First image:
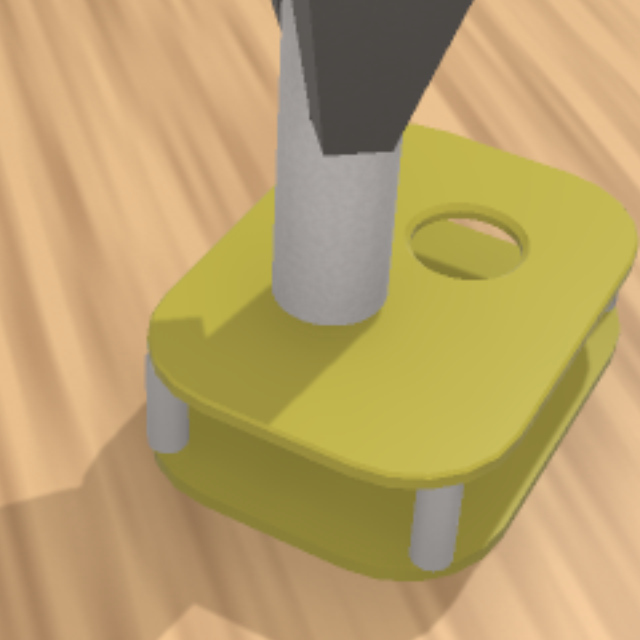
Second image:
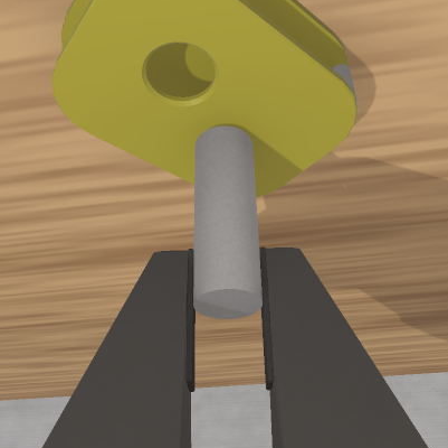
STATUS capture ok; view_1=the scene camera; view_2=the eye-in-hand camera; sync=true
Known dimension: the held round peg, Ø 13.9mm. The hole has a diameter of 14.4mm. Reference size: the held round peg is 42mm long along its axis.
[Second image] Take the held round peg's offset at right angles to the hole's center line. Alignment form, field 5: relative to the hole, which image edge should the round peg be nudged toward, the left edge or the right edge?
Left edge
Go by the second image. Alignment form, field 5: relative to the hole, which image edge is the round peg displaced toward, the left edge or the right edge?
Right edge
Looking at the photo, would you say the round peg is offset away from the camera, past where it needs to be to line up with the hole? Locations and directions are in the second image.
Yes
